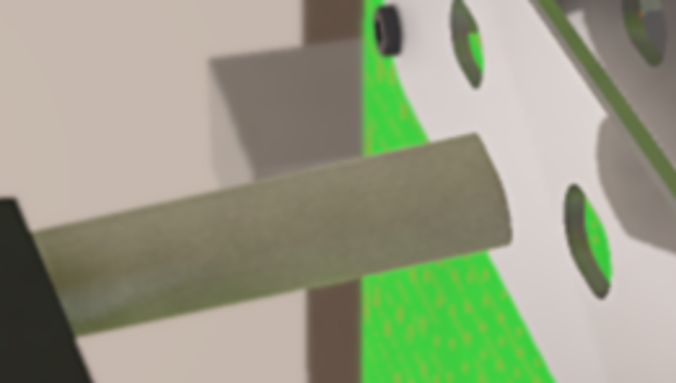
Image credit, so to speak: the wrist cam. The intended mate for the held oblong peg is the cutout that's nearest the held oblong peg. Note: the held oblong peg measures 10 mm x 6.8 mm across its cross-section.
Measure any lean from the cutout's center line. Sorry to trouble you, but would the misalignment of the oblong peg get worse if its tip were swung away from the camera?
No

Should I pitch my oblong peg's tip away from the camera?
Yes.

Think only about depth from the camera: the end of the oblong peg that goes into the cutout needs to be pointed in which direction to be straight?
Away from the camera

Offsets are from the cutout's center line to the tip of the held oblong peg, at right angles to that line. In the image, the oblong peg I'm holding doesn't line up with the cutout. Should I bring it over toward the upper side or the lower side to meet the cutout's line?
lower

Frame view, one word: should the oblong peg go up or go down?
down

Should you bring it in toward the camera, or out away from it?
Out away from it

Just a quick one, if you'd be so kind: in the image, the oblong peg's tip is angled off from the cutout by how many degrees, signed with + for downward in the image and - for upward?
-6°

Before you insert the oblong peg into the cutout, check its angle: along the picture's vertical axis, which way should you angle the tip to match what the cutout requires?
Down
